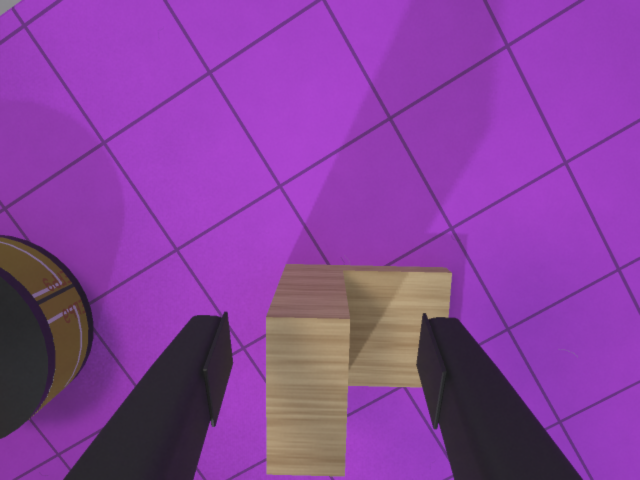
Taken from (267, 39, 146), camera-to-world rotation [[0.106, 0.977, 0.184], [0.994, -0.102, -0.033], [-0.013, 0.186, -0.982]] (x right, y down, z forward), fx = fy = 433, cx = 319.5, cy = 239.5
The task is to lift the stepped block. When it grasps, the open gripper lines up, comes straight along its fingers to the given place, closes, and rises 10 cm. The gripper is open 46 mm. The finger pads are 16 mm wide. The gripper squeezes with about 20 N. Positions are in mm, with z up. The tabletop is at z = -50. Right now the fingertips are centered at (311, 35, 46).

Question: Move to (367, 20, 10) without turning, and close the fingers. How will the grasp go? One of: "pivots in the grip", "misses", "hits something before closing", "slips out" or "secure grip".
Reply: secure grip

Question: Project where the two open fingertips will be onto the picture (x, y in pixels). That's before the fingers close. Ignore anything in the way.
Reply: (235, 451) and (366, 452)

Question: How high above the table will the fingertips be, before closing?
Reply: 60 mm

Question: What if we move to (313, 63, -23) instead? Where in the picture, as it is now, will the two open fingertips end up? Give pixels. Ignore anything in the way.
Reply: (339, 266) and (454, 267)

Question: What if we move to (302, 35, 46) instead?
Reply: (225, 304) and (416, 306)
